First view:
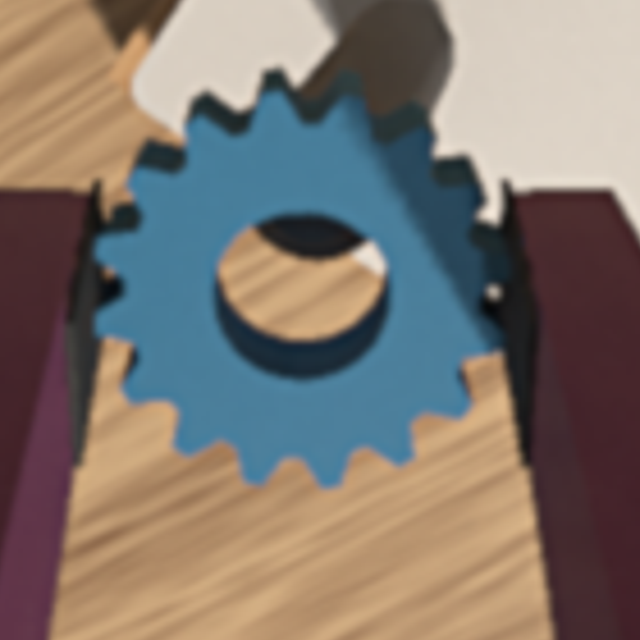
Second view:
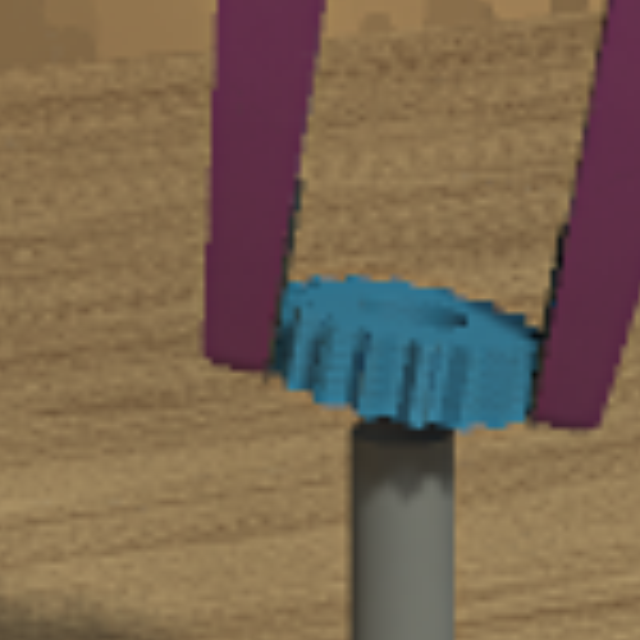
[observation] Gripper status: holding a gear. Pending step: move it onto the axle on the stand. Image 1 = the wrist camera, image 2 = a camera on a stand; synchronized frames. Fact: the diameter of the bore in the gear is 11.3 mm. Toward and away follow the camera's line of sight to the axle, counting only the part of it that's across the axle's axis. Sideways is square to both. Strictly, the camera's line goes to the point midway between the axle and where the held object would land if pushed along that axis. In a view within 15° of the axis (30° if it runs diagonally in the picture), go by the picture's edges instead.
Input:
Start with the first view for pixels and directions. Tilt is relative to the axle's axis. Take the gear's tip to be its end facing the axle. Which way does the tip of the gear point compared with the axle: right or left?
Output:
Left

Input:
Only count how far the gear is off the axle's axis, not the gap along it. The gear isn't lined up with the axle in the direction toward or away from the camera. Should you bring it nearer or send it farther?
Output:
Nearer

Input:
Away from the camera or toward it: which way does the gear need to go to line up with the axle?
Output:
toward

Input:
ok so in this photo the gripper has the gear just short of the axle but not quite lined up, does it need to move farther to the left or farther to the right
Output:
farther to the left
